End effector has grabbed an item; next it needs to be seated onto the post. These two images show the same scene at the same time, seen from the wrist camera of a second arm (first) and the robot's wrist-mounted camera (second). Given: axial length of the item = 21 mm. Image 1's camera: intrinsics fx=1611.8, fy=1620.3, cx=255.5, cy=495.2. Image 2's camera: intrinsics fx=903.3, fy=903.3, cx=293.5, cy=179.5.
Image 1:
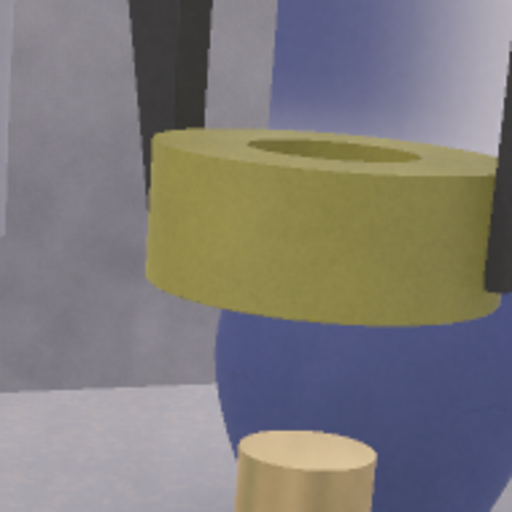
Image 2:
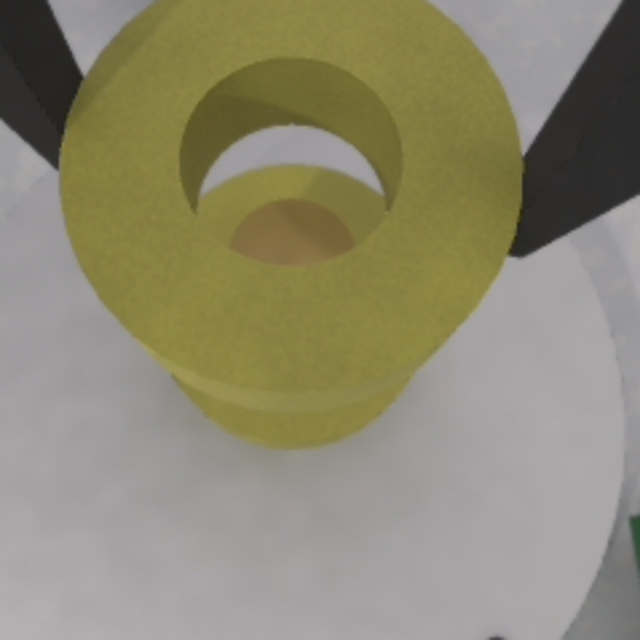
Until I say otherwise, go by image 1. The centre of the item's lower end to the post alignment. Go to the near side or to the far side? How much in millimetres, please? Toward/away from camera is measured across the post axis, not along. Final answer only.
0.0 mm
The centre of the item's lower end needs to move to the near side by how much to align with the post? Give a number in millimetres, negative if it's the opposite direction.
0.0
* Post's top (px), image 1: (307, 449)
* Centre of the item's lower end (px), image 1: (322, 287)
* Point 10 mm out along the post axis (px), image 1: (313, 389)
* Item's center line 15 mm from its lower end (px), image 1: (330, 189)
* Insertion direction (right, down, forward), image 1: [-0.08, 0.95, 0.31]
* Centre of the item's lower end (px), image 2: (291, 211)
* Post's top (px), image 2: (291, 260)
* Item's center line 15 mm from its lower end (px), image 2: (291, 174)
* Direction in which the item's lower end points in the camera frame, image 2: [0.00, 0.35, 0.94]
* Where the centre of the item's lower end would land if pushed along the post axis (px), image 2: (291, 260)
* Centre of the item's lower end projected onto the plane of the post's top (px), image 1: (307, 449)
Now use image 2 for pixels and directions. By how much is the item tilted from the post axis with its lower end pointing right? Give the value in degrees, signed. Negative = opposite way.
0
